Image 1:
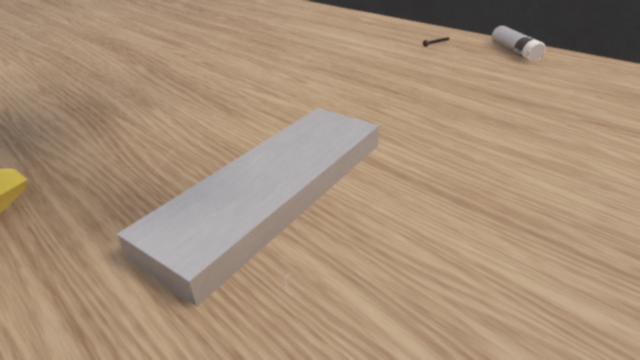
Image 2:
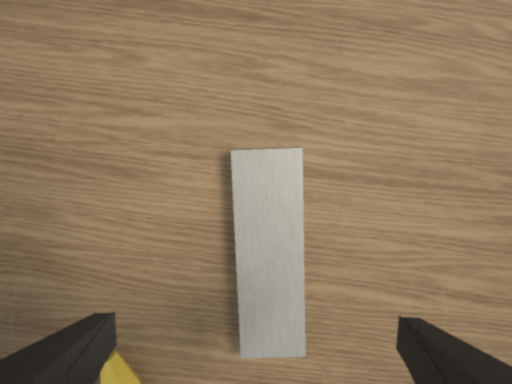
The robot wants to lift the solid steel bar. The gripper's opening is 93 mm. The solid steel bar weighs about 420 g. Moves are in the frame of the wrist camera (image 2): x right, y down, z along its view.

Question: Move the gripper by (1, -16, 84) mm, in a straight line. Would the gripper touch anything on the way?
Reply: No.

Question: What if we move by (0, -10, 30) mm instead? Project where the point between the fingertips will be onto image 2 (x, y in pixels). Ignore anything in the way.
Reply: (256, 278)

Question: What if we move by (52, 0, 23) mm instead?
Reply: (389, 308)

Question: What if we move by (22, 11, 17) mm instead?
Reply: (313, 343)
